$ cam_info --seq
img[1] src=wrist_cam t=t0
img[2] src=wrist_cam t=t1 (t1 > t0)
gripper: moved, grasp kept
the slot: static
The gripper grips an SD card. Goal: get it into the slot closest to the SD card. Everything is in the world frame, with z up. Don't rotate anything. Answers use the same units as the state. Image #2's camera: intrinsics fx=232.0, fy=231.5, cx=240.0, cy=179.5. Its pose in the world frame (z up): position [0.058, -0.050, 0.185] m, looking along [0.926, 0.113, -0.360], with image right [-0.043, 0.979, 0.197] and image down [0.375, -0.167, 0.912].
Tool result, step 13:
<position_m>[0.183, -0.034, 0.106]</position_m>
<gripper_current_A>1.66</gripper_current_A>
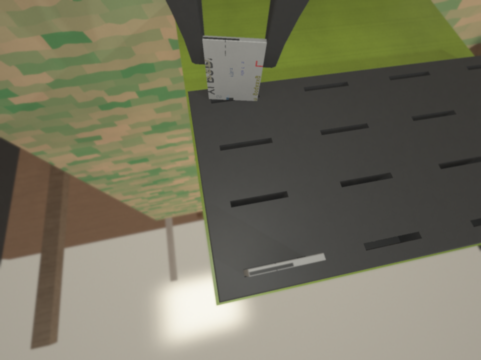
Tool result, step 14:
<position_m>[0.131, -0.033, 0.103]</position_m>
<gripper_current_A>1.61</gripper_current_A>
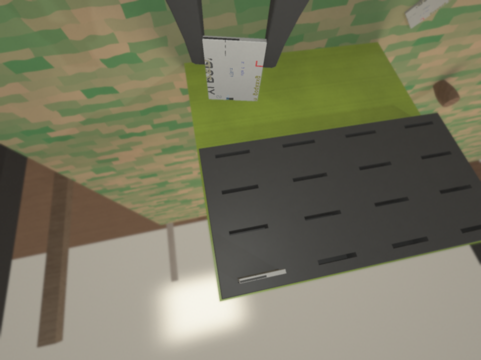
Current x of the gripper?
0.131
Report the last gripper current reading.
1.61 A
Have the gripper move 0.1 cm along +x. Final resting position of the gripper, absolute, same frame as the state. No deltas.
[0.132, -0.033, 0.103]
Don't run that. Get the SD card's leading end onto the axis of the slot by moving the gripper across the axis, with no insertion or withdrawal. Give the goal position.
[0.131, -0.033, 0.106]
